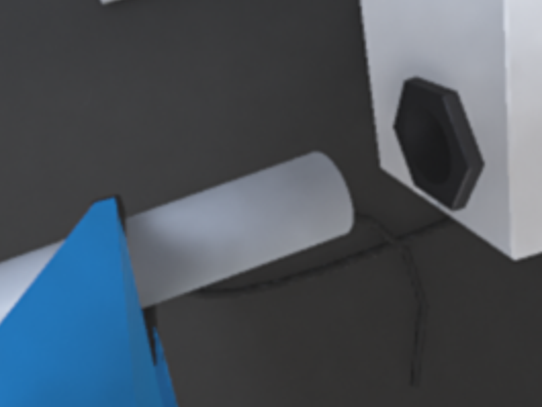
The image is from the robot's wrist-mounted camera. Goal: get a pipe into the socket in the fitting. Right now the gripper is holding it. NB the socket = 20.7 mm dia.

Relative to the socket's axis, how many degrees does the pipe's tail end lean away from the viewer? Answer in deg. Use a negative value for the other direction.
-7
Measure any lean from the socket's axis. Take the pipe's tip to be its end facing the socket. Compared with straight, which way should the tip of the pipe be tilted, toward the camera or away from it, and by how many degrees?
Toward the camera, 7°
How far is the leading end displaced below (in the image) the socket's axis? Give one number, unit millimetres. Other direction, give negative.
4.1
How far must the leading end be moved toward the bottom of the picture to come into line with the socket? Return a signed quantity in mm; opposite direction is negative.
-4.1
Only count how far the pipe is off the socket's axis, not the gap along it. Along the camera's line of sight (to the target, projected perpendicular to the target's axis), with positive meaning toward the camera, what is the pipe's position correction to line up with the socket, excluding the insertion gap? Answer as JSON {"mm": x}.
{"mm": -8.7}
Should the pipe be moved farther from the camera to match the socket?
Yes
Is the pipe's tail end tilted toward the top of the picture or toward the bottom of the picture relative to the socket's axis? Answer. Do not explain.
down
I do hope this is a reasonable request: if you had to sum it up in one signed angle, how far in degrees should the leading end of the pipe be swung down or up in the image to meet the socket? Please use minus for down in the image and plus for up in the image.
-3°
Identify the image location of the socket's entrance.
(426, 145)
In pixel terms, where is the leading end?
(328, 193)
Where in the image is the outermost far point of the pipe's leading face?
(312, 197)
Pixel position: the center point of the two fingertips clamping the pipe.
(124, 255)
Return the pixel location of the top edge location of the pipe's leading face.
(313, 152)
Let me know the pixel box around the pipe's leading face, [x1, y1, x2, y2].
[306, 152, 352, 233]
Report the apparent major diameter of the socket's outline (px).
83 px
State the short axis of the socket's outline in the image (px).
39 px
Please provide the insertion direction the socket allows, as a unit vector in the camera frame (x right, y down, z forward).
[0.96, -0.29, -0.02]
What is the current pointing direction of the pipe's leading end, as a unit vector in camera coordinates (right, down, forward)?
[0.94, -0.33, 0.09]
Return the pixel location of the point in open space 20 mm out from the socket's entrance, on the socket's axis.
(349, 169)
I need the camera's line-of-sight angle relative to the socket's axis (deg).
65°
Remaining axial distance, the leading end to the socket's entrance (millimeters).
29.5 mm
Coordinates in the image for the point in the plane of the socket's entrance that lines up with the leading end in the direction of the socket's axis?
(449, 156)
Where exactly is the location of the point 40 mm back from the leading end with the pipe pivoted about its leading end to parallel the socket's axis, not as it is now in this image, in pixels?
(166, 242)
